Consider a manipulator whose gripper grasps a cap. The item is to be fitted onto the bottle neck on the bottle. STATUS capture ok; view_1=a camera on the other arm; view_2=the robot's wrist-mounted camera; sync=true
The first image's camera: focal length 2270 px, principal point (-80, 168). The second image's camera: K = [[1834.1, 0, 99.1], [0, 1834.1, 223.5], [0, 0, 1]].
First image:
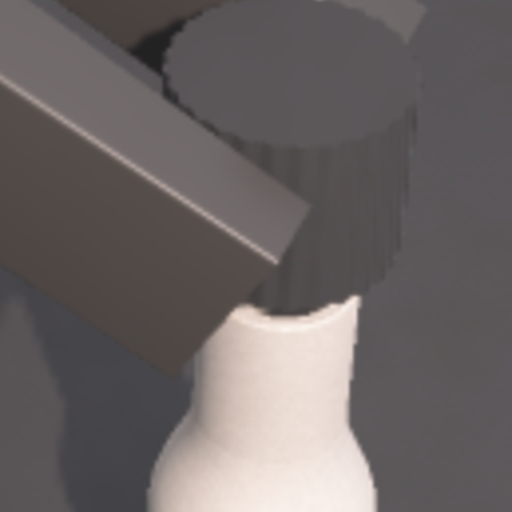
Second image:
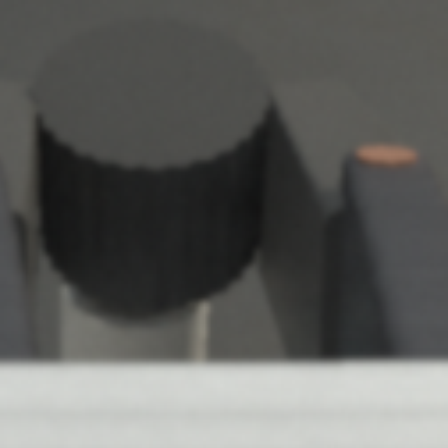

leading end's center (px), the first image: (277, 229)
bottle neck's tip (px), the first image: (279, 272)
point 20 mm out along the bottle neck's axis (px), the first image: (292, 109)
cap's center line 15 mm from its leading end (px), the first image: (289, 102)
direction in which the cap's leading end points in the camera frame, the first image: [0.03, 0.78, 0.63]
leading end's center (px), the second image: (150, 232)
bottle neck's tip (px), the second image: (135, 276)
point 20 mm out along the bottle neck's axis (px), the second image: (140, 131)
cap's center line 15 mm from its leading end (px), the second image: (151, 120)
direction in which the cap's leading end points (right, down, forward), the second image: [0.02, 0.73, 0.69]
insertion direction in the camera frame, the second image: [-0.01, 0.73, 0.69]
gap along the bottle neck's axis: 7 mm
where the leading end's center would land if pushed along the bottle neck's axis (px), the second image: (148, 276)
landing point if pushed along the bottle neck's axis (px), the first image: (274, 280)

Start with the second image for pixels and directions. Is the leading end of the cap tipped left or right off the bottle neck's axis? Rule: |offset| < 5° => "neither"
neither
